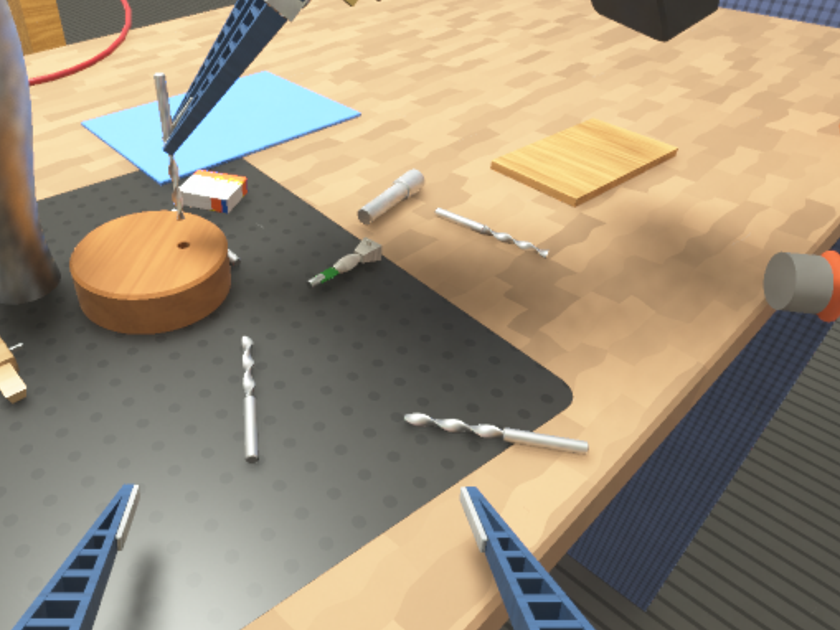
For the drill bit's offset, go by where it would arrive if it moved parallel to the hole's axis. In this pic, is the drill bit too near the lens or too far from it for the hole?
Too far

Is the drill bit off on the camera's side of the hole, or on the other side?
the other side

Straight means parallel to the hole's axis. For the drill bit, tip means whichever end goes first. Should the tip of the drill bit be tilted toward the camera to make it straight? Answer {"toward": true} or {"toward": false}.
{"toward": false}

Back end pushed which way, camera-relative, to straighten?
Toward the camera.

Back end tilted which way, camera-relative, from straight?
Away from the camera.
